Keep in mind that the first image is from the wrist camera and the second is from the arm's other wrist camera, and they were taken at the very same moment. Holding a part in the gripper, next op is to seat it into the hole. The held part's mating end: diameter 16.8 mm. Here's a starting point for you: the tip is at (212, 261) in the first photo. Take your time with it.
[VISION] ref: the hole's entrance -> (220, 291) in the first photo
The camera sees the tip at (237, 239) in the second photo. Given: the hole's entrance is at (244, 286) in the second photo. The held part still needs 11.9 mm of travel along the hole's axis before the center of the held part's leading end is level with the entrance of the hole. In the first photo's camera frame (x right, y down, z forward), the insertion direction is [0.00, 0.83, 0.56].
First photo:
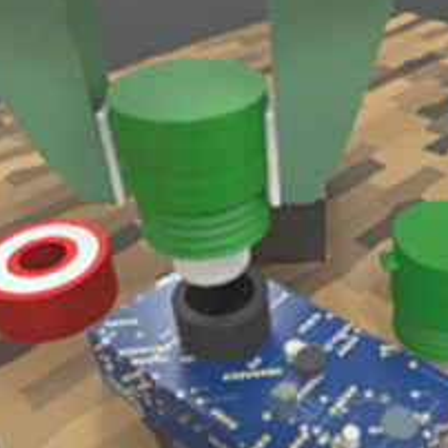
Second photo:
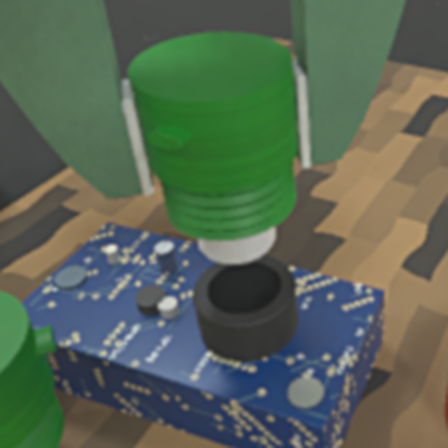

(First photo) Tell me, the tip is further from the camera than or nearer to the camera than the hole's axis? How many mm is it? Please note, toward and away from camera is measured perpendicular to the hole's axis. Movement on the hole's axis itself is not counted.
nearer, 3 mm
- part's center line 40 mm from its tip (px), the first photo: (190, 98)
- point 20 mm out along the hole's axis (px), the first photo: (211, 224)
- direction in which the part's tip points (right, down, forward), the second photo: [0.00, 0.82, 0.58]
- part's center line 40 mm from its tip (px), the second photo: (213, 76)
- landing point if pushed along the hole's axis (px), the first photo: (217, 299)
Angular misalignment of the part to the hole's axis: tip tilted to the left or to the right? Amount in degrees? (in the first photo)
left, 0.2°
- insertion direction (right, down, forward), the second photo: [0.00, 0.82, 0.57]
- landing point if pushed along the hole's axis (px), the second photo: (243, 278)
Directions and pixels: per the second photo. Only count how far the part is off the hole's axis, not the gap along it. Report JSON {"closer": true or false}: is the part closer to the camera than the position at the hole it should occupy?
{"closer": false}
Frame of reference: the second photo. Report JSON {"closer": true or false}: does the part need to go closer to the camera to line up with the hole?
{"closer": true}
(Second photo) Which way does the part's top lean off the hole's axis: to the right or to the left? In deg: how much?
left, 0.1°
